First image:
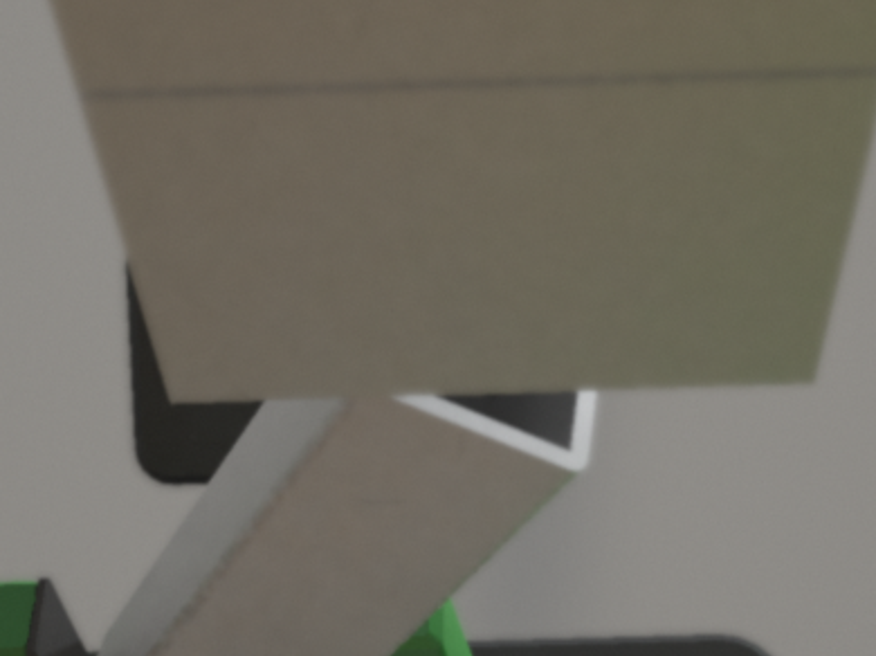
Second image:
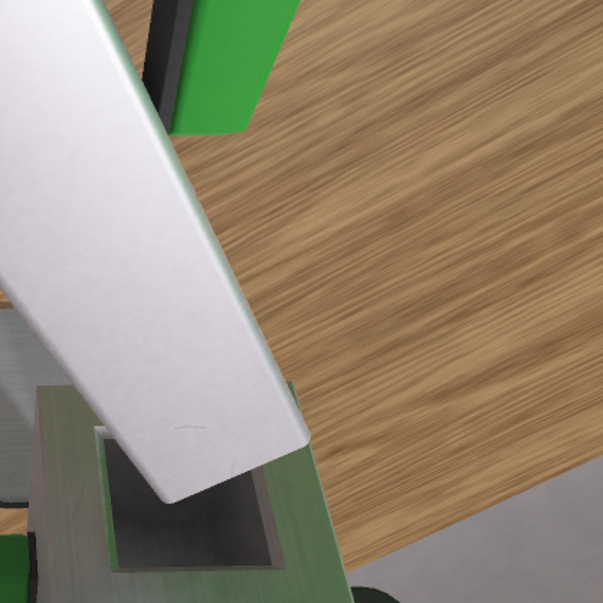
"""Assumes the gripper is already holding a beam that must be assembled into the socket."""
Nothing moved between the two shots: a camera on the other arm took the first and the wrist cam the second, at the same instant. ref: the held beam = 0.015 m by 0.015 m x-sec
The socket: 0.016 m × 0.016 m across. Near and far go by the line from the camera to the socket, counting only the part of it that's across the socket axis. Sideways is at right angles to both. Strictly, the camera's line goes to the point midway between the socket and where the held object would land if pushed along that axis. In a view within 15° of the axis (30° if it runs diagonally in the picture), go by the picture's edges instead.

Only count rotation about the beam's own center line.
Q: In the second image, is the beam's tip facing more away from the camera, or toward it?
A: away

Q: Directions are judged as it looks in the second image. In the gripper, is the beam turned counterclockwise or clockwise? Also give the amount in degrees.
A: 11° counterclockwise

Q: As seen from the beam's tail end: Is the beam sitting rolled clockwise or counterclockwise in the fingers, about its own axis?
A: counterclockwise
